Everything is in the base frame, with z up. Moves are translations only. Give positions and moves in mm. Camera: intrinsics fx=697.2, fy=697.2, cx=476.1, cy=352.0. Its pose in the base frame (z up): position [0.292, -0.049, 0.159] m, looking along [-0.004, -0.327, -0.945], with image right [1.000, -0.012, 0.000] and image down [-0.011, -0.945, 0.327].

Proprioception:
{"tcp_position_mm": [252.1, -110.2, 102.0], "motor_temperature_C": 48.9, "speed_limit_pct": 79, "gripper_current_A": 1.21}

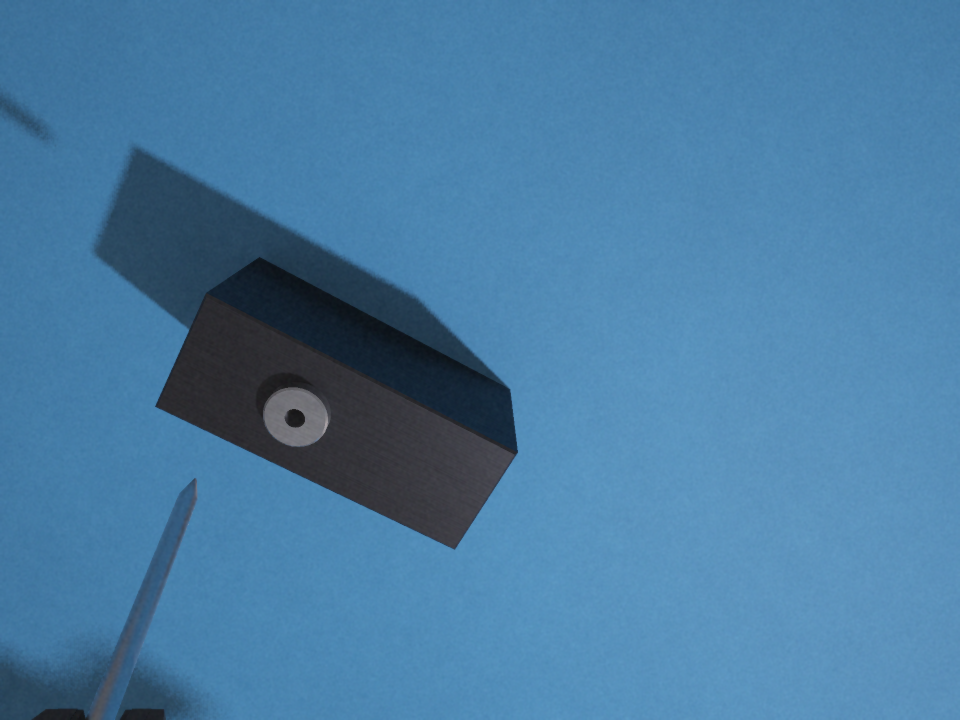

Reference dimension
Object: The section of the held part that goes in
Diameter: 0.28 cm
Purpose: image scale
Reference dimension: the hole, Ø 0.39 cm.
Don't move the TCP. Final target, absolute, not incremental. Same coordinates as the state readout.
[252.1, -110.2, 102.0]
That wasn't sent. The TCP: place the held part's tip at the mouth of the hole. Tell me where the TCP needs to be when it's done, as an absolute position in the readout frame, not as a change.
[260.5, -112.4, 75.0]
